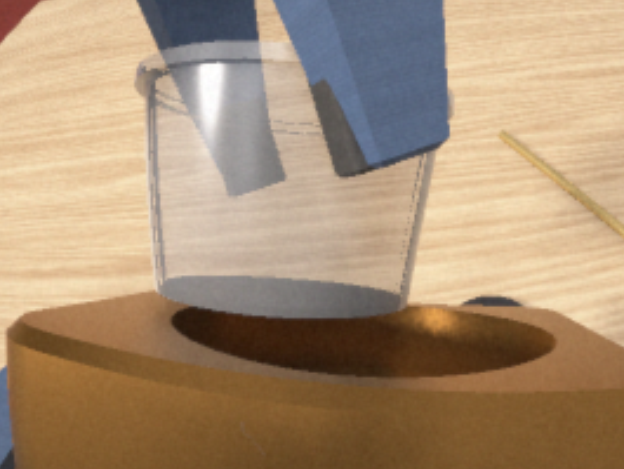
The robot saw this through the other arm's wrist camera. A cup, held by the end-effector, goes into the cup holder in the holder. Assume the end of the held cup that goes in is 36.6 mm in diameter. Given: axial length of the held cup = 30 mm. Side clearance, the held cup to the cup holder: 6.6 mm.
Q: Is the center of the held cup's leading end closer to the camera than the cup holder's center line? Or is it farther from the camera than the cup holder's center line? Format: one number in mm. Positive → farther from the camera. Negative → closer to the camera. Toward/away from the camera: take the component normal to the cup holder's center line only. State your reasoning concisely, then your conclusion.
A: Leading end at (281, 296), cup holder at (363, 327)
Gap along the axis ≈ 2.3 mm
Pushed straight in, it lands at (280, 311)
Its miss has a component of 10.1 px farther from the camera
Scale that way ≈ 1.2 px/mm
Offset = 10.1 / 1.2 = 8.4 mm
Final answer: 8.4
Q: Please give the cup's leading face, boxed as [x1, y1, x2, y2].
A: [155, 280, 405, 318]
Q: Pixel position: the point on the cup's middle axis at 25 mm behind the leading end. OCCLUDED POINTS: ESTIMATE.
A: (291, 126)
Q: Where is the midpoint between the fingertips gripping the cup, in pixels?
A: (304, 179)
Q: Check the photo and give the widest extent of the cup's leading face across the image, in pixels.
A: 251 px
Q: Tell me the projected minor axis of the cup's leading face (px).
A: 34 px
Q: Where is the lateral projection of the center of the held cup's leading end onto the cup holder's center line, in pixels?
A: (364, 310)
